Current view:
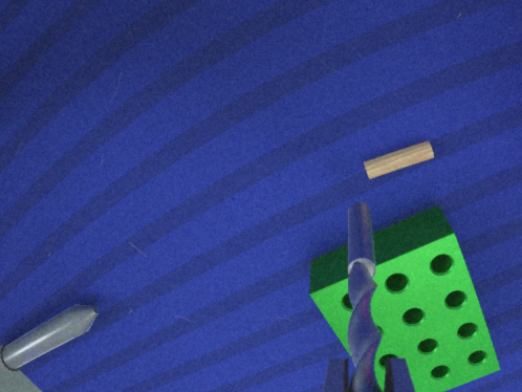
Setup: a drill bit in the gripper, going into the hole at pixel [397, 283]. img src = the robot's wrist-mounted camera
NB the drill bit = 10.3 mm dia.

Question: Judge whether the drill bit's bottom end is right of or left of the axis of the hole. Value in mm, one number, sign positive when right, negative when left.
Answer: -10.2
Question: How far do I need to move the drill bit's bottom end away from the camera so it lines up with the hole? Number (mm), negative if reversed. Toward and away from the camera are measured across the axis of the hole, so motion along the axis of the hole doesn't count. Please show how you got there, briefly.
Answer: Leading end at (359, 210), hole at (397, 283)
Gap along the axis ≈ 0.4 mm
Pushed straight in, it lands at (359, 210)
Its miss has a component of 79.7 px closer to the camera
Scale that way ≈ 1.77 px/mm
Offset = 79.7 / 1.77 = 45.0 mm
Final answer: 45.0
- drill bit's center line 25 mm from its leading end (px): (360, 236)
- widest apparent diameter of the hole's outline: 22 px
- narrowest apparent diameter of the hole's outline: 18 px
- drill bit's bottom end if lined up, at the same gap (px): (397, 284)
